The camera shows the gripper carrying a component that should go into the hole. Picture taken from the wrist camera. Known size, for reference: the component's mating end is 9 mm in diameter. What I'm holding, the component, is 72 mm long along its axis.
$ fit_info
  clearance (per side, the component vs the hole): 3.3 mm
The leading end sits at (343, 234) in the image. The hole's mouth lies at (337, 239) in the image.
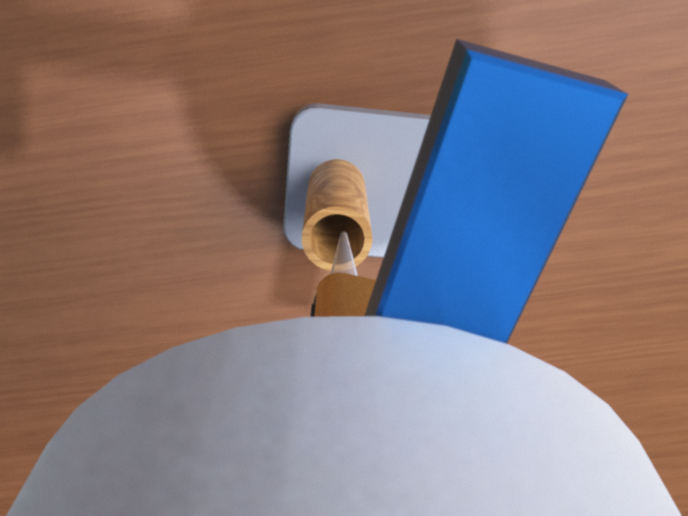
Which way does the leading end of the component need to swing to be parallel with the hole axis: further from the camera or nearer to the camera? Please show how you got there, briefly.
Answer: Leading end at (343, 234)
10 mm back along its center line: (343, 252)
If it were straight, that would be at (344, 250)
The difference has a component of 2.4 px further from the camera
At about 3.58 px/mm, that's 2.4 / 3.58 = 0.7 mm
Its tail end leans asin(0.7 / 10) = 4° that way, so its leading end points nearer to the camera
=> further

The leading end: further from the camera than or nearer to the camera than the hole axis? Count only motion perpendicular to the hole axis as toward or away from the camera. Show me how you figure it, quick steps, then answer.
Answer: Leading end at (343, 234), hole at (337, 239)
Gap along the axis ≈ 7.0 mm
Pushed straight in, it lands at (343, 225)
Its miss has a component of 14.6 px nearer to the camera
Scale that way ≈ 3.28 px/mm
Offset = 14.6 / 3.28 = 4.5 mm
=> nearer
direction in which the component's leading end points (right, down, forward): [0.00, -0.49, 0.87]
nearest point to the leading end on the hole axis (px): (337, 250)
